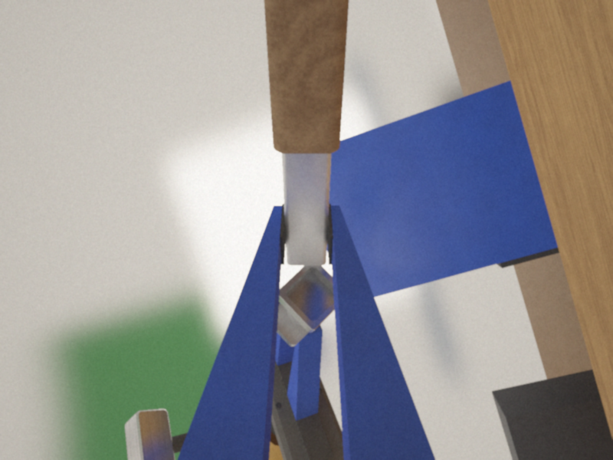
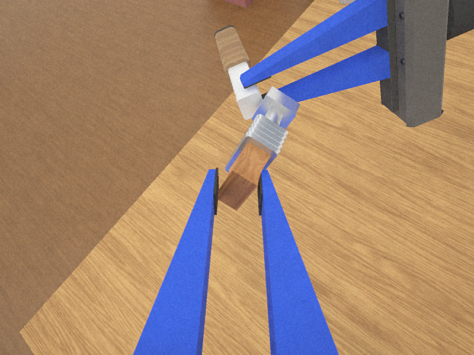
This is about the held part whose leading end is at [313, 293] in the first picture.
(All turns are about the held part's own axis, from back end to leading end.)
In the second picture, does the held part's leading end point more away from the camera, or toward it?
Away

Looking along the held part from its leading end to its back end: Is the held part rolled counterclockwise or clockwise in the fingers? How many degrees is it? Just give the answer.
Counterclockwise, 24.6°
